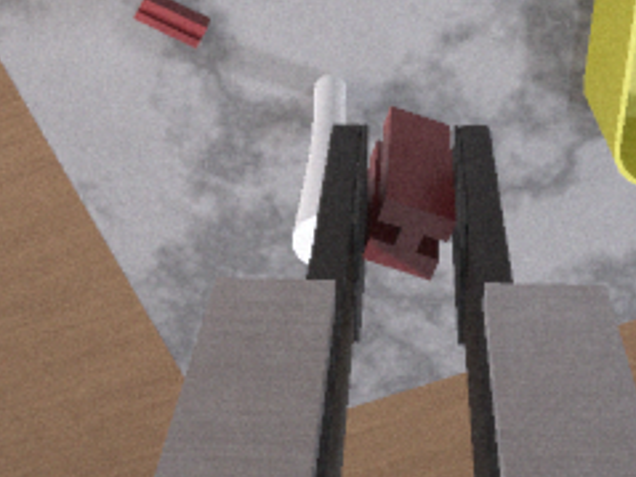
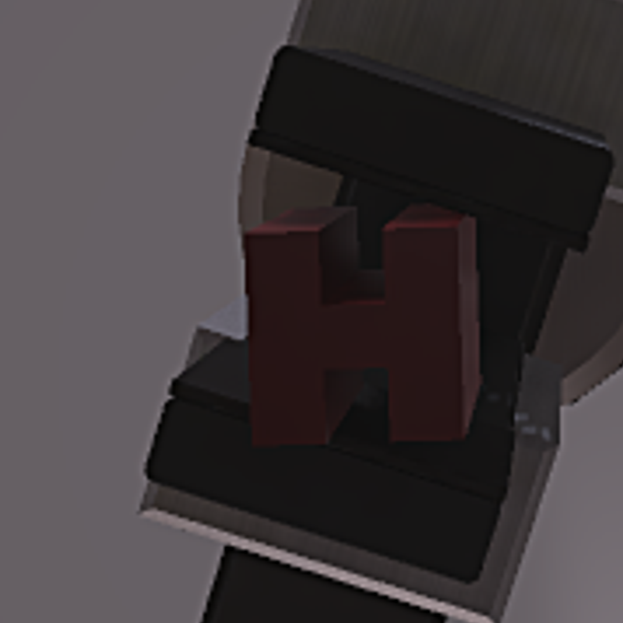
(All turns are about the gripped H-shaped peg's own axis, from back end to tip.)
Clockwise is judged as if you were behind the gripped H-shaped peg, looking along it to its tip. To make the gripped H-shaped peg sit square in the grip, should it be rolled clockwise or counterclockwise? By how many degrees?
20° counterclockwise

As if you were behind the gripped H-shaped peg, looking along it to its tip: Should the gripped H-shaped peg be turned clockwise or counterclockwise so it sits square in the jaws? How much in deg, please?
20° counterclockwise

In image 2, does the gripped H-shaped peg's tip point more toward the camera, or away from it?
toward

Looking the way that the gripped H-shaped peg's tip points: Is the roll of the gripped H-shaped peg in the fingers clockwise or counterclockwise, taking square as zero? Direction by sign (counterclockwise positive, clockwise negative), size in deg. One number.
-20

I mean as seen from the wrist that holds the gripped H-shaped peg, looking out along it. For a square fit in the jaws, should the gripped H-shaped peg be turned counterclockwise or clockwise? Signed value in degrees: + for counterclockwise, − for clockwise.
20
